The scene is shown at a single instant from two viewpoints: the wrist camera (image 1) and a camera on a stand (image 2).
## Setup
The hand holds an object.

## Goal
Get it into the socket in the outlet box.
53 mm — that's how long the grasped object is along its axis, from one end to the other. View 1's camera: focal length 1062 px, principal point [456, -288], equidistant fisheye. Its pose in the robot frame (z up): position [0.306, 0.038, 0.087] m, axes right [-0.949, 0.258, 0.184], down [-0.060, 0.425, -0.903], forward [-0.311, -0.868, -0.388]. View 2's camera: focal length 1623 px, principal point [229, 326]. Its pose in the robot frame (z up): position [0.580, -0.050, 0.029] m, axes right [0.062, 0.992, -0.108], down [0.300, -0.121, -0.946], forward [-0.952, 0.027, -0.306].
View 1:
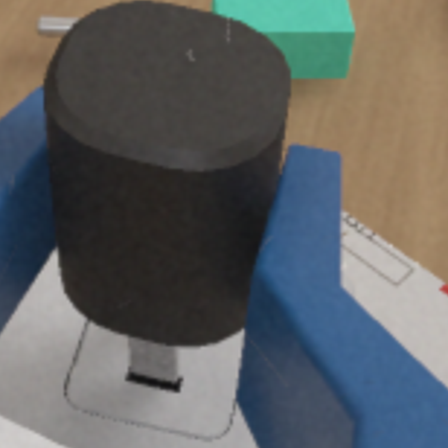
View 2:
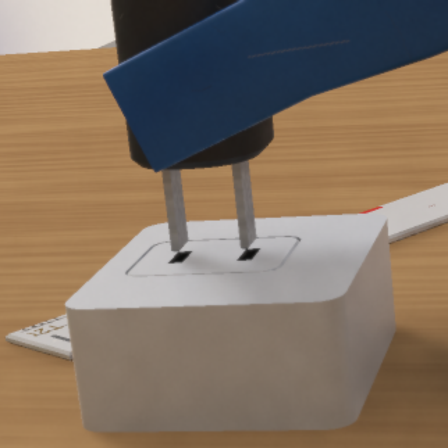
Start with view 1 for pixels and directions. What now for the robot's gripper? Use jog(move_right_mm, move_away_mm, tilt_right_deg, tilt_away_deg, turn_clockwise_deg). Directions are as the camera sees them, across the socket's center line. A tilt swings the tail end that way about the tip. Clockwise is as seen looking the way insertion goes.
jog(-0.1, 0.2, 0, 0, 0)
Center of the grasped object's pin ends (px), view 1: [164, 337]
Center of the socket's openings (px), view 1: [164, 342]
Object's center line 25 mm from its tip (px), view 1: [164, 232]
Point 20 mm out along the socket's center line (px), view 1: [163, 262]
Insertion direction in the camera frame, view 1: [-0.18, 0.90, 0.39]
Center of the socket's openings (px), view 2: [214, 255]
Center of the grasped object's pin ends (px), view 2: [214, 246]
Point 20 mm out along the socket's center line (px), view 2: [201, 146]
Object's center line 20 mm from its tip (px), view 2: [201, 136]
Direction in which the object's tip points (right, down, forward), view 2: [0.11, 0.95, 0.30]
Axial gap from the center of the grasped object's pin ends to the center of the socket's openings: 1.7 mm
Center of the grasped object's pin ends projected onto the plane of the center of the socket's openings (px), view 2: [215, 255]
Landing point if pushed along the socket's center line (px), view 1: [164, 343]

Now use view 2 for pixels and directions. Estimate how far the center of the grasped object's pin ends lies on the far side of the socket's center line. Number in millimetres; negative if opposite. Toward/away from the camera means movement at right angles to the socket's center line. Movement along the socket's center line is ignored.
0.0
